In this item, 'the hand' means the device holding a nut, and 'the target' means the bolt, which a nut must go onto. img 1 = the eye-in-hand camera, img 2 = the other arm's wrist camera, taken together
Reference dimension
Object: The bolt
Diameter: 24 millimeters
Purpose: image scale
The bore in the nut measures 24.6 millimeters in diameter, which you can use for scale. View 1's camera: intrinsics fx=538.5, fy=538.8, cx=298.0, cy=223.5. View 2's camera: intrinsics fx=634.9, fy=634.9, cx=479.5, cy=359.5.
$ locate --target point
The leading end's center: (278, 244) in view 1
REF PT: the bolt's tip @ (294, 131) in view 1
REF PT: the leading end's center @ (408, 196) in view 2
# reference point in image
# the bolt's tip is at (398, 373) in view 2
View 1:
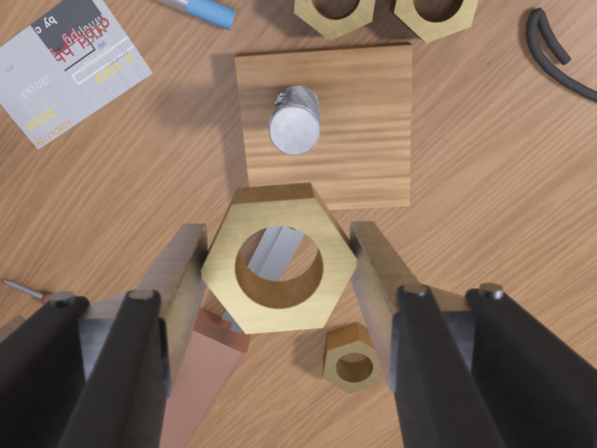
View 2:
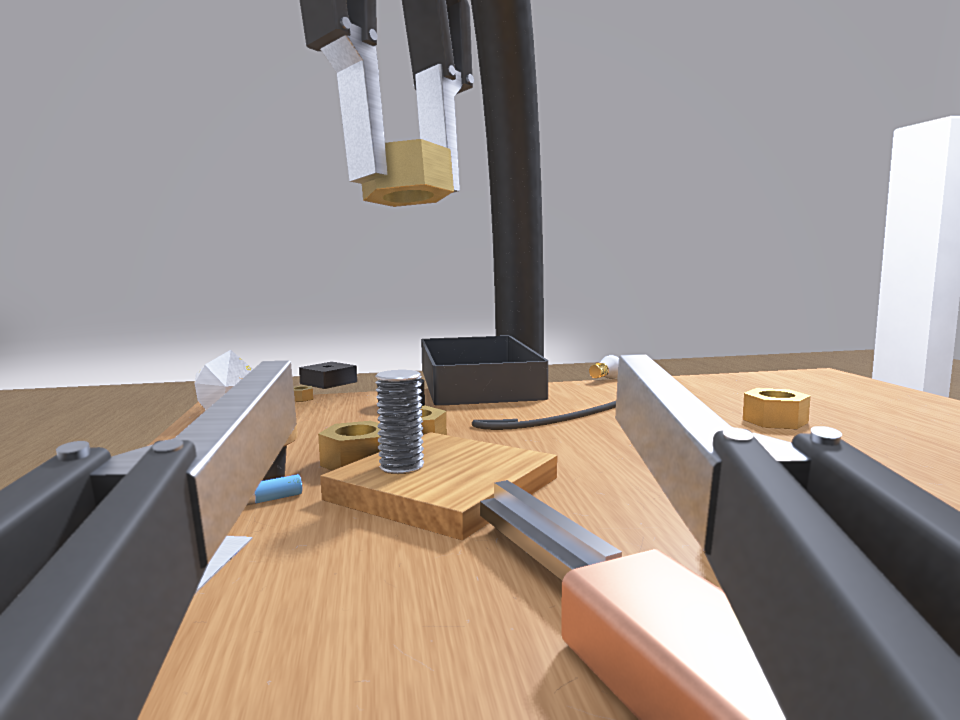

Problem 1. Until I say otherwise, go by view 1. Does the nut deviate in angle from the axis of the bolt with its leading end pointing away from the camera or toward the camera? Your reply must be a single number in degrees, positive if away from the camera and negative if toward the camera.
9

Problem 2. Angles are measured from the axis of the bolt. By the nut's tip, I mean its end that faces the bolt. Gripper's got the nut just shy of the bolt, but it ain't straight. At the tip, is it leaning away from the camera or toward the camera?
Away

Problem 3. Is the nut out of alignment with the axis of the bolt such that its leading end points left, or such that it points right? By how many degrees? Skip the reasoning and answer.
3° left

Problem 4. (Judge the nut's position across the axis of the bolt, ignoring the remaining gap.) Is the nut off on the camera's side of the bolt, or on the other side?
the other side
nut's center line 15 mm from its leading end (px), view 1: (279, 261)
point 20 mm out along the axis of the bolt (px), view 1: (292, 143)
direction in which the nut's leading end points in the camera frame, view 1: [-0.04, -0.29, 0.96]
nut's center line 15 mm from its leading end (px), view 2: (405, 165)
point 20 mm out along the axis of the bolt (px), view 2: (396, 335)
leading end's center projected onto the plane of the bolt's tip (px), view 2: (414, 376)
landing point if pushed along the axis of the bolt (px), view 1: (291, 158)

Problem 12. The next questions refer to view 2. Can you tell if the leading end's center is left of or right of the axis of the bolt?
right
